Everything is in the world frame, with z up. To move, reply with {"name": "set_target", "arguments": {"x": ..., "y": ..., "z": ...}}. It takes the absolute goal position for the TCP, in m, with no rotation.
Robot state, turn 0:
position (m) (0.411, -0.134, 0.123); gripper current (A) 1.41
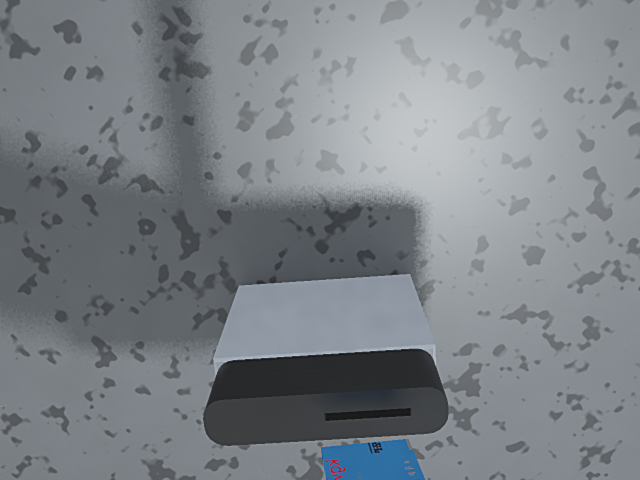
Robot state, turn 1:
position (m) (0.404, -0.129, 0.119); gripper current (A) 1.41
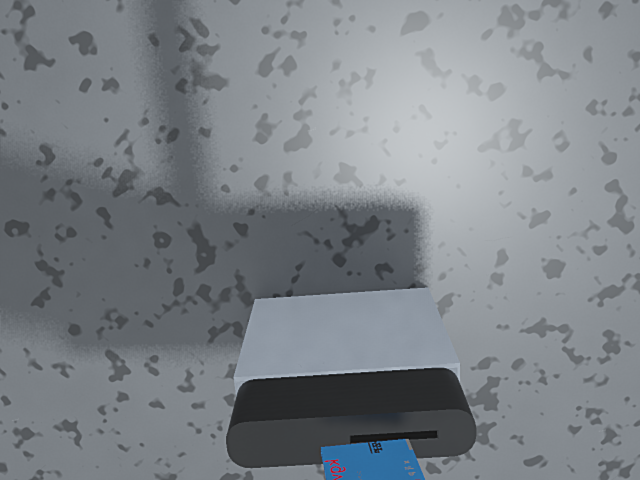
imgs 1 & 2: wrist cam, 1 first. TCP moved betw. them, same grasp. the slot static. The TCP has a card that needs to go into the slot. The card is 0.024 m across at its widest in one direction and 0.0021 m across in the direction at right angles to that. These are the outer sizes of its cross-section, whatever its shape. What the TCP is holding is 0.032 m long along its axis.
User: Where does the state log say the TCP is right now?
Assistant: (0.404, -0.129, 0.119)

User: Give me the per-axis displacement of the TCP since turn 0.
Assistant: (-0.007, 0.005, -0.004)

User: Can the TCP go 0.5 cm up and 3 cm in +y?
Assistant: {"name": "set_target", "arguments": {"x": 0.404, "y": -0.099, "z": 0.124}}
